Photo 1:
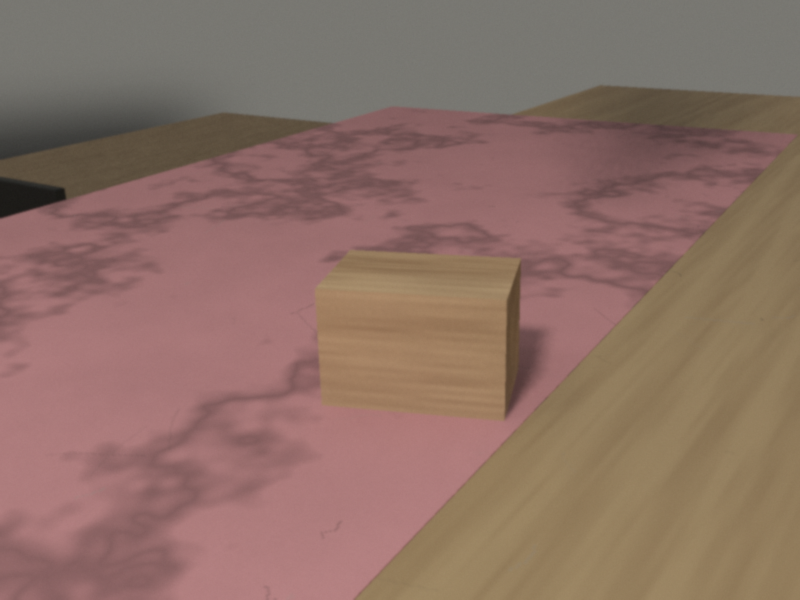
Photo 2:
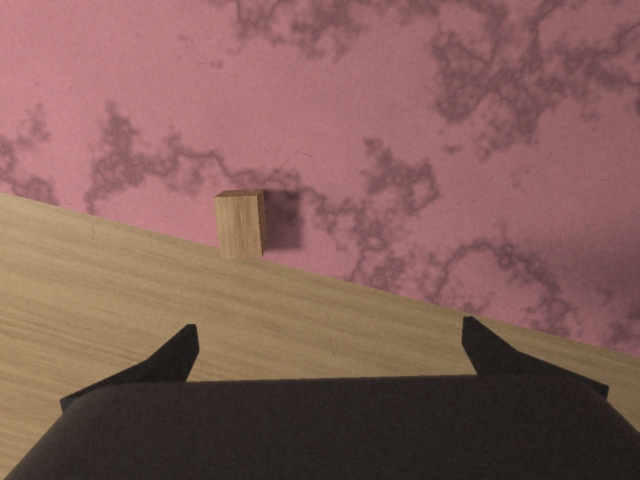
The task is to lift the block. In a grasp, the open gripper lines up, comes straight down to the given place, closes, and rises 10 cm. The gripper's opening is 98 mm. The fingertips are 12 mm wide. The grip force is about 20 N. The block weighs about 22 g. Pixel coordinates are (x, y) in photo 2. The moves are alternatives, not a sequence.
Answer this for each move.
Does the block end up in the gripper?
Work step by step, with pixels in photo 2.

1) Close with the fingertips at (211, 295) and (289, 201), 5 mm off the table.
Way in: clear.
The fingers overlap it by 24 mm from their tips.
They meet a corner or a slope.
That's too steep for friction to hold.
Answer: No

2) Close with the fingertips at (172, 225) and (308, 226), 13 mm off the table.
Way in: clear.
The fingers overlap it by 16 mm from their tips.
Width at the pads: 28 mm
Once gripped, the pads press on it head-on.
Weight: about 22 g
Center of mass: (242, 222), 3 mm horizontally from the middle of where it's gripped
The pads can hold that.
Answer: Yes

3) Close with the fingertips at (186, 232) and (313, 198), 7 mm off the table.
Way in: clear.
The fingers overlap it by 22 mm from their tips.
Width at the pads: 32 mm
Once gripped, the pads press on it about 5° from head-on.
Weight: about 22 g
Center of mass: (242, 222), 2 mm horizontally from the middle of where it's gripped
The pads can hold that.
Answer: Yes
